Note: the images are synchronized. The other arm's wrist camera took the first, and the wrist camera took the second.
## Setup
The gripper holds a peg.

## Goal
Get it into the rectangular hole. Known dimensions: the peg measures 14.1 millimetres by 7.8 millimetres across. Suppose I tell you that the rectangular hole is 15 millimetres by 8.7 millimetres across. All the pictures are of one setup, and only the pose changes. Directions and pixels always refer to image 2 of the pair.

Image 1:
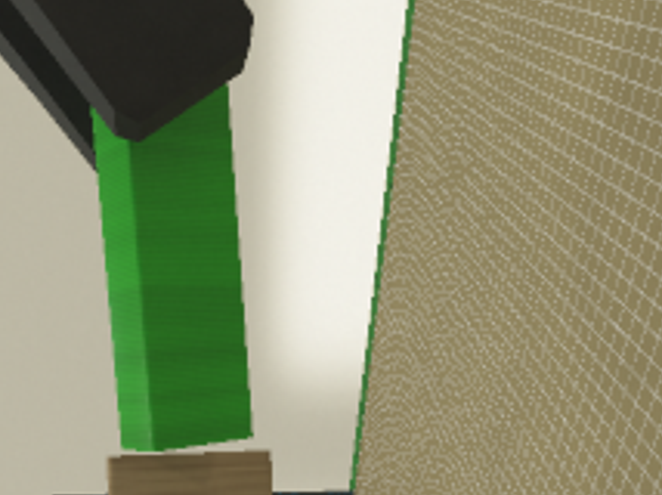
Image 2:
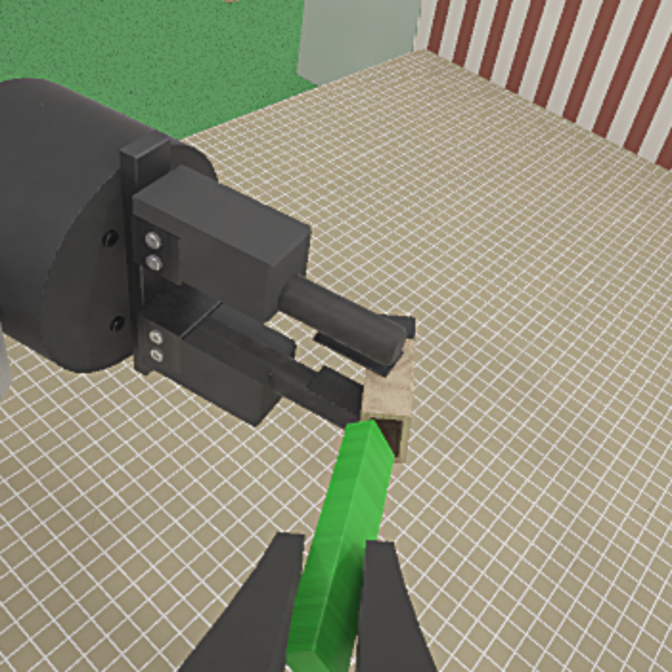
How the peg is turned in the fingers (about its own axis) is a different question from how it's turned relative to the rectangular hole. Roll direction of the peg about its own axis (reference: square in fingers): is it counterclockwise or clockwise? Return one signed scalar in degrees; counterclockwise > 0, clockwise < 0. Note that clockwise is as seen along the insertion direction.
+29

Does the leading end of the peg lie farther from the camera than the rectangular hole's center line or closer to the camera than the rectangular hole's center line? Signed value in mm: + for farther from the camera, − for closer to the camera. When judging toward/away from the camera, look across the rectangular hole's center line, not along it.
0.0

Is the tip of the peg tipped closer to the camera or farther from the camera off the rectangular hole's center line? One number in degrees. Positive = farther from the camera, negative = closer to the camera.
+3

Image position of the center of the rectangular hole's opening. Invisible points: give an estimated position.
(383, 438)

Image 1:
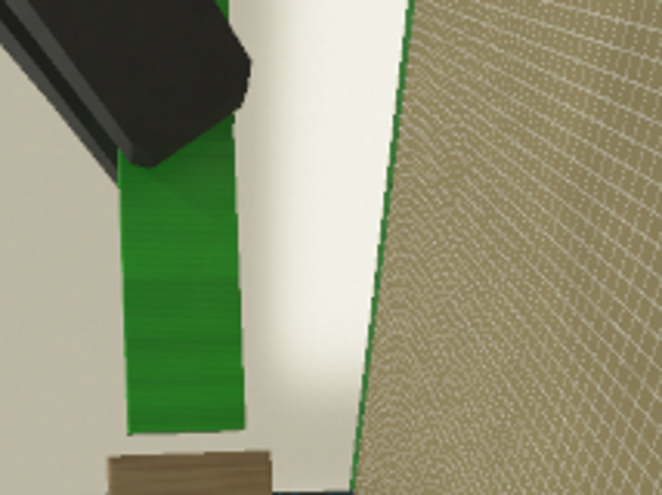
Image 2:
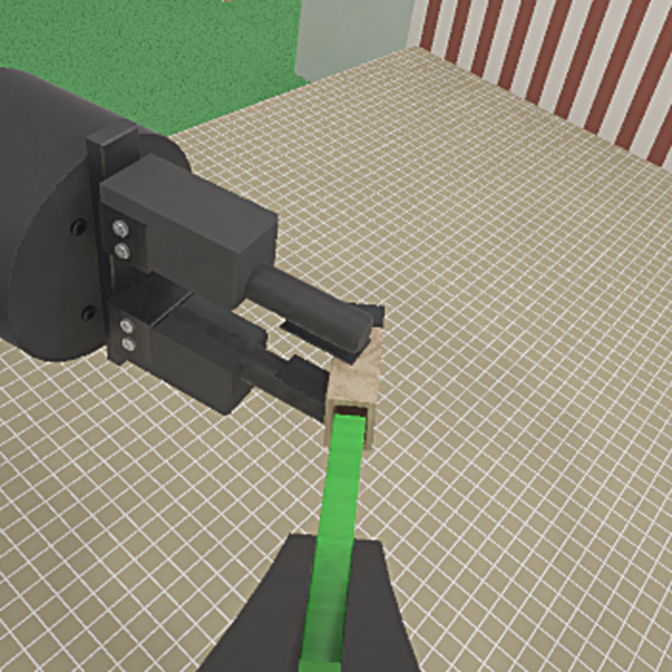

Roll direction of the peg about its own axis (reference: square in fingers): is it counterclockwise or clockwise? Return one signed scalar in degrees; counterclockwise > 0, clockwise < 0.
0

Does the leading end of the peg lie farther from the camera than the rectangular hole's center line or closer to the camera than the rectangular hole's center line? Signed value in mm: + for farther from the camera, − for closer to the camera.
0.0

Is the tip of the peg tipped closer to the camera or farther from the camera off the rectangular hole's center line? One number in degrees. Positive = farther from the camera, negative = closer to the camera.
0

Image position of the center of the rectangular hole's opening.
(349, 425)
